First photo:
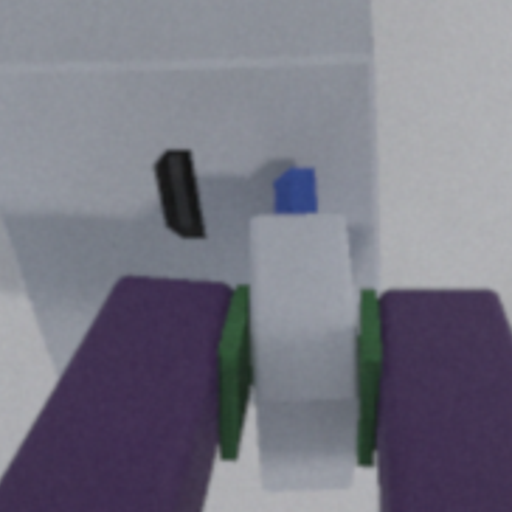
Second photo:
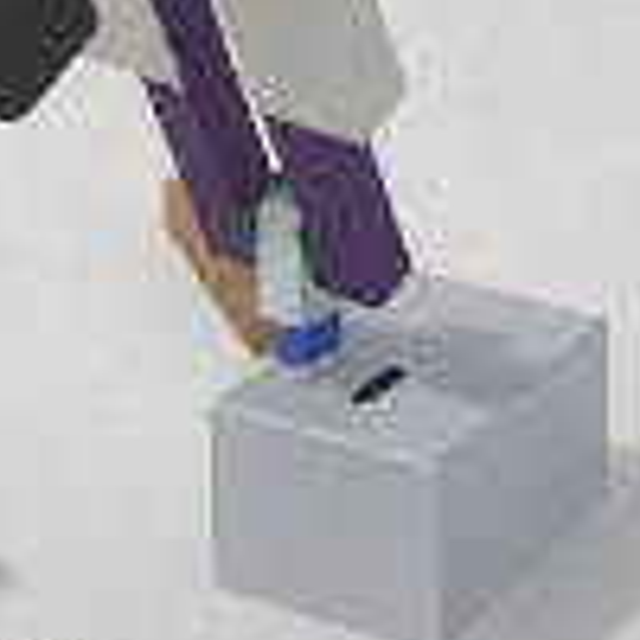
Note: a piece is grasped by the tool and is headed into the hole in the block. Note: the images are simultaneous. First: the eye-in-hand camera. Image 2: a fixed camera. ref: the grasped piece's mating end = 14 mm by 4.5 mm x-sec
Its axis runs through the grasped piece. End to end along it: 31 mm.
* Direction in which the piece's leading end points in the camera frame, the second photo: [0.00, 0.99, 0.14]
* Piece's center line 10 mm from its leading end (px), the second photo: x=313, y=300
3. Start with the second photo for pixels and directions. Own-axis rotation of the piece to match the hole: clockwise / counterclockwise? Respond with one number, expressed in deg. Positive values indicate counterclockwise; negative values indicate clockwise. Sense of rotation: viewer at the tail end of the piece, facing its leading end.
3.9
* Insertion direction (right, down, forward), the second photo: [-0.01, 0.97, 0.25]
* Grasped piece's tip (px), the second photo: x=314, y=354
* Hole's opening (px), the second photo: x=378, y=385
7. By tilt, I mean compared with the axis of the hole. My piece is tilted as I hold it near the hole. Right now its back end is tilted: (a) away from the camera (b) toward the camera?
a
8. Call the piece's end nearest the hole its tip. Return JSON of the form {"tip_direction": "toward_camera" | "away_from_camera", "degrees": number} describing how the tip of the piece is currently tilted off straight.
{"tip_direction": "toward_camera", "degrees": 6.3}
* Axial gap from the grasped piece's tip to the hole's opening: 2.6 mm
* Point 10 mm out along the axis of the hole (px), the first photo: x=168, y=257
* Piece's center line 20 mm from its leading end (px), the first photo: x=302, y=356
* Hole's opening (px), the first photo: x=179, y=196
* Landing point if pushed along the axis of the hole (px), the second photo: x=314, y=368
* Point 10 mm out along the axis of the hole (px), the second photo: x=378, y=333
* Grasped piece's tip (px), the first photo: x=294, y=209
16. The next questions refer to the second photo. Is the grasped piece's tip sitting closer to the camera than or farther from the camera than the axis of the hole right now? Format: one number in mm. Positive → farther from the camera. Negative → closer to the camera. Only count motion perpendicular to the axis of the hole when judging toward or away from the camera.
7.3
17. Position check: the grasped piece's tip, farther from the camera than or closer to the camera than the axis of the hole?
Farther
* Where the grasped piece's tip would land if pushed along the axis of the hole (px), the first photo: x=294, y=193
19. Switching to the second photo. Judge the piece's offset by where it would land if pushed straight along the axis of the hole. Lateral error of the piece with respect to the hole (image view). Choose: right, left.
Left
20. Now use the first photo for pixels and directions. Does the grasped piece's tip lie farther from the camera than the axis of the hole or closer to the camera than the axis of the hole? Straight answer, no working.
Closer
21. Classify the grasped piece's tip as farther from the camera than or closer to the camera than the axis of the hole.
Closer
